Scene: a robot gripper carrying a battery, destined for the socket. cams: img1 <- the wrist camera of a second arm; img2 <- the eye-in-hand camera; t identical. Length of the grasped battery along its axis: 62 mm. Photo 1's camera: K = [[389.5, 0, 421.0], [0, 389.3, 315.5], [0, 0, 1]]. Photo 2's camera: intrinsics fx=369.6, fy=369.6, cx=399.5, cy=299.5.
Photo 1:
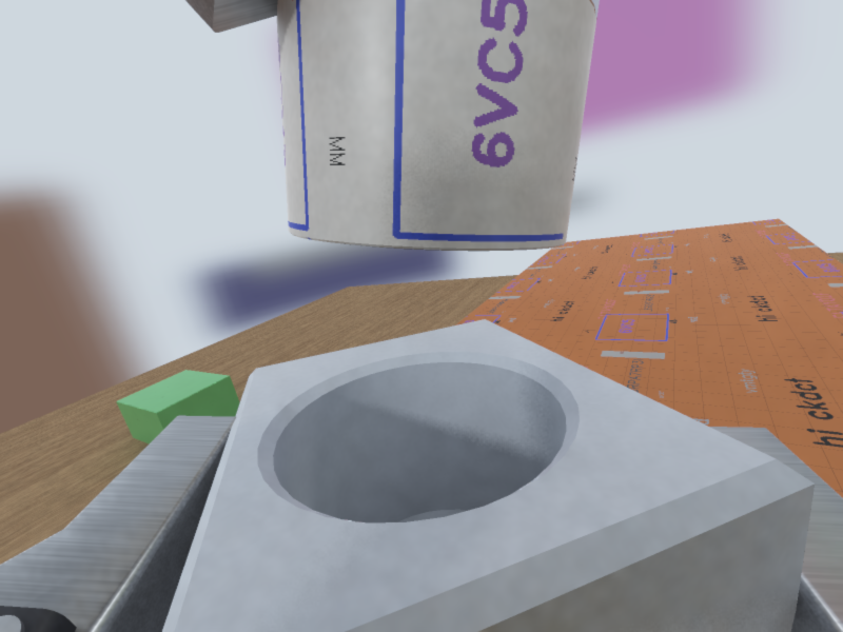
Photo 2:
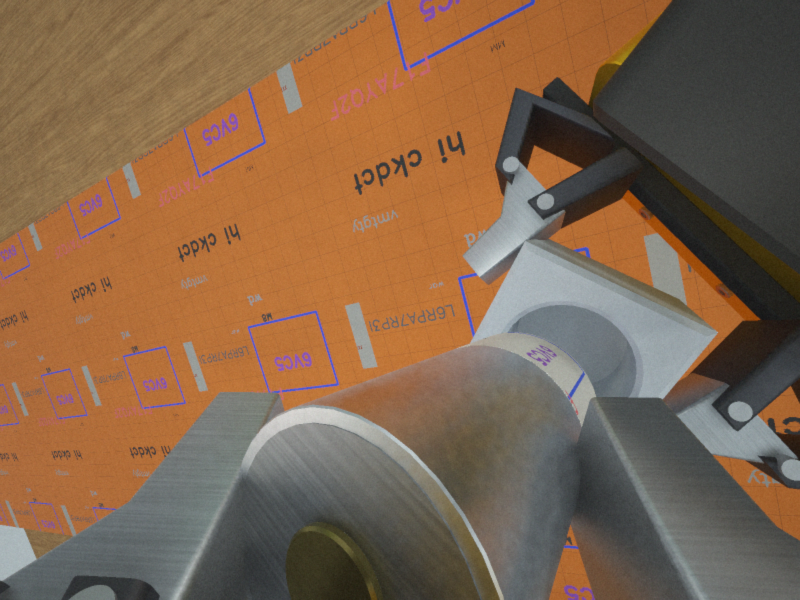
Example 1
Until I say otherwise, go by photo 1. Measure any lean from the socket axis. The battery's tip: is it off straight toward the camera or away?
Away, by 2°.
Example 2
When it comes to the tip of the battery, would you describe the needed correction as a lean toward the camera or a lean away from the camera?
Toward
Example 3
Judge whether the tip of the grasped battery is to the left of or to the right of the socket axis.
right
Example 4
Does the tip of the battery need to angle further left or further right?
Further right
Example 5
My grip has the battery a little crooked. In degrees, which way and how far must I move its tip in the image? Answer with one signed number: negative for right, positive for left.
-9°
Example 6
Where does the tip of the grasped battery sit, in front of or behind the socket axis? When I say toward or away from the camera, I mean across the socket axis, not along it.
behind
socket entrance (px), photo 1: (417, 406)
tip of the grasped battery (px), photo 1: (427, 236)
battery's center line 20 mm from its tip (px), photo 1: (434, 54)
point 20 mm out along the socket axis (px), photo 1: (392, 236)
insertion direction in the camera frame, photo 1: [0.13, 0.96, 0.25]
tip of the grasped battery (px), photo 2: (518, 403)
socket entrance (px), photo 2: (562, 367)
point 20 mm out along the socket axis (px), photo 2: (555, 398)
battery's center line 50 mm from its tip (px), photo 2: (400, 520)
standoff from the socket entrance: 19 mm
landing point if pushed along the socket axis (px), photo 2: (530, 374)
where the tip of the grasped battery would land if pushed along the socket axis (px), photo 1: (444, 376)
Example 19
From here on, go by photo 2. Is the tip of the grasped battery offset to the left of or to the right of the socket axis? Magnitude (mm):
left, 7 mm
